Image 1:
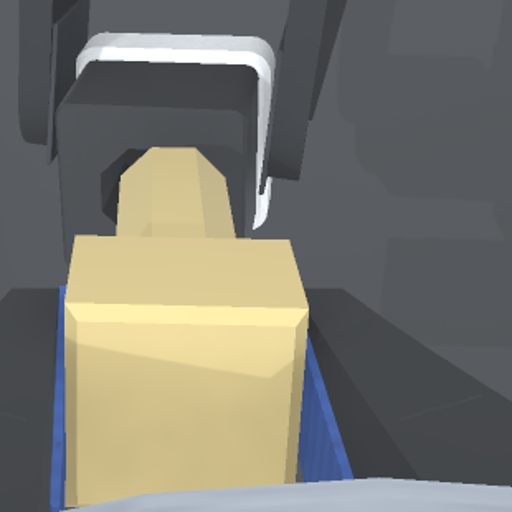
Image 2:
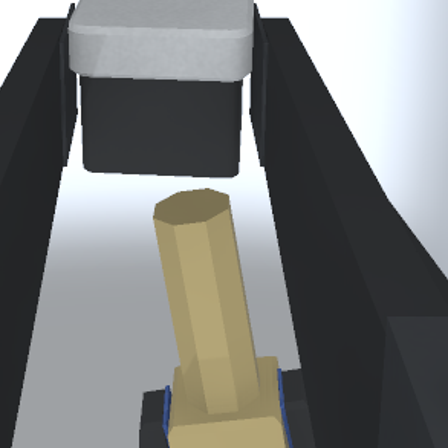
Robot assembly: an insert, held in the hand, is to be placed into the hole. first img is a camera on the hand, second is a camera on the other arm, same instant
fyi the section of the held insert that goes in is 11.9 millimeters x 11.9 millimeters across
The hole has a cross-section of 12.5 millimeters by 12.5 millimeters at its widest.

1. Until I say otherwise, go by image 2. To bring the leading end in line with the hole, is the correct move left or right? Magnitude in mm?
left, 4 mm
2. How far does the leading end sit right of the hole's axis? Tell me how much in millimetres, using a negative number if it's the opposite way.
4
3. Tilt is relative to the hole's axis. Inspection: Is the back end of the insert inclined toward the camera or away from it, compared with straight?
The back end is inclined 7° toward the camera.
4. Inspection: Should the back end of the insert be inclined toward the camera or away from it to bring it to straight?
The back end should be inclined 7° away from the camera.
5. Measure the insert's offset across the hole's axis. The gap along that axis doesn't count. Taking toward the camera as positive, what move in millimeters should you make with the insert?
-5 mm
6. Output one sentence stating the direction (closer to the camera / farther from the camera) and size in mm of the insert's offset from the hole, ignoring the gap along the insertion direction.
The insert is 5 mm closer to the camera.
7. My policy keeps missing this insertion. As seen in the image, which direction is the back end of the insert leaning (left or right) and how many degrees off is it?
Right, 9 degrees
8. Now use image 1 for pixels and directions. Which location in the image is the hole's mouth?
(150, 195)
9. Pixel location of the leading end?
(172, 196)
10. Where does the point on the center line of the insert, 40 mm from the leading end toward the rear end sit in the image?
(180, 366)
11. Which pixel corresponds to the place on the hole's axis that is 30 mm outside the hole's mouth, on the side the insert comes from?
(99, 325)
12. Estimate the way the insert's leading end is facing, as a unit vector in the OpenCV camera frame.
[0.05, -0.36, 0.93]
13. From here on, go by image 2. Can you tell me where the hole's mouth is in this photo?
(166, 138)
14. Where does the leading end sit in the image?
(191, 206)
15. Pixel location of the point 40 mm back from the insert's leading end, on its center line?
(230, 426)
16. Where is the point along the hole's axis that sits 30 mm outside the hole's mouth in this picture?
(167, 296)
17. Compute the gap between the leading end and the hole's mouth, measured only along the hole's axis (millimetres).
9 mm
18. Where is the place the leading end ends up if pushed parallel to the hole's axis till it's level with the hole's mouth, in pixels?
(191, 154)
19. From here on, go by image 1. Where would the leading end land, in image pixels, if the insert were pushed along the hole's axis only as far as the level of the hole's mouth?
(183, 163)
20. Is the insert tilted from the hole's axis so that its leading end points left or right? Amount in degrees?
left, 7°
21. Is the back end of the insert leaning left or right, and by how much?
Right, 7°
